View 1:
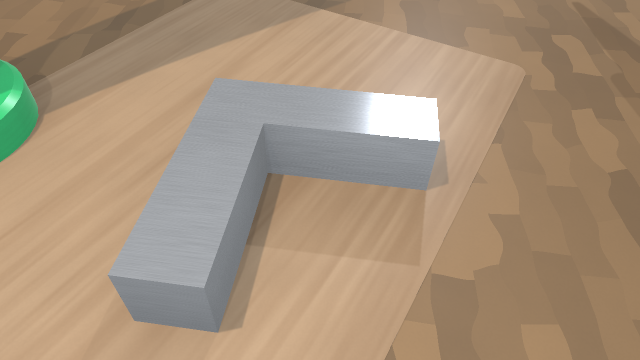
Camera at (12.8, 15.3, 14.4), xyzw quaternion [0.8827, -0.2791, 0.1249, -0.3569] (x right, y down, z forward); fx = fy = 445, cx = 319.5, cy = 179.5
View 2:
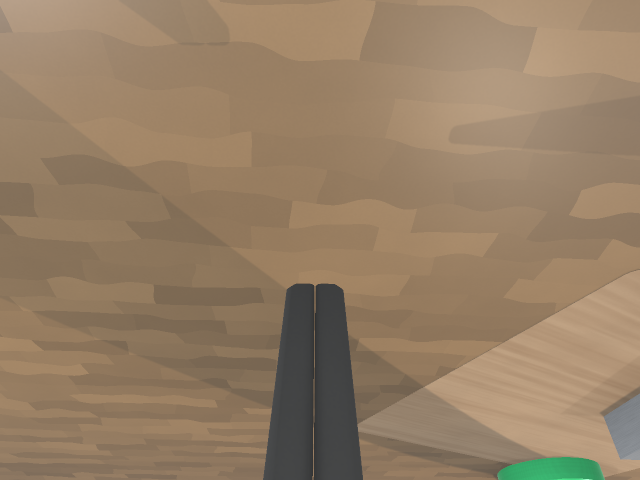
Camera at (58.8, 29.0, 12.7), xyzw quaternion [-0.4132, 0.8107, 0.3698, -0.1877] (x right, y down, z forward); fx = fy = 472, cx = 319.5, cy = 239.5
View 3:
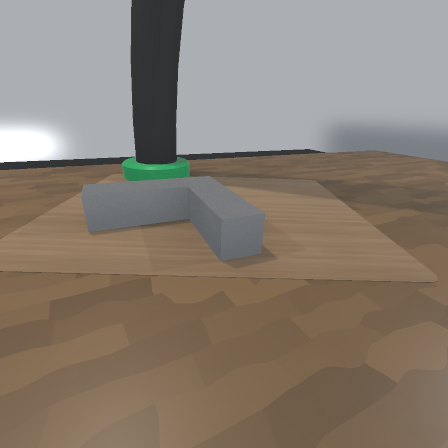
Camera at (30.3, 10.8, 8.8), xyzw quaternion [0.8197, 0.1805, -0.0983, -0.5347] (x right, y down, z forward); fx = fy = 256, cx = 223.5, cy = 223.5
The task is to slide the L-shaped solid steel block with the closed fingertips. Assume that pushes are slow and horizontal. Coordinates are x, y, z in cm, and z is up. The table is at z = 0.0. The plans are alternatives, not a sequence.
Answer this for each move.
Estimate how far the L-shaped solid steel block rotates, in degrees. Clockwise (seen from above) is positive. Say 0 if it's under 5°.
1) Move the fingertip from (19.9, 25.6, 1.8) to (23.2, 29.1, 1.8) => -19
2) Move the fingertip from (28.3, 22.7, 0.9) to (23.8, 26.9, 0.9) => -11
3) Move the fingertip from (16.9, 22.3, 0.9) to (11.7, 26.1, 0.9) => 31
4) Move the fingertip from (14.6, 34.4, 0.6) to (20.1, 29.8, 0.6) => 19
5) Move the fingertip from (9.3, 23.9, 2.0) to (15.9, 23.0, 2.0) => -15
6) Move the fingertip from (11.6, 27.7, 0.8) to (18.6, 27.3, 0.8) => -7
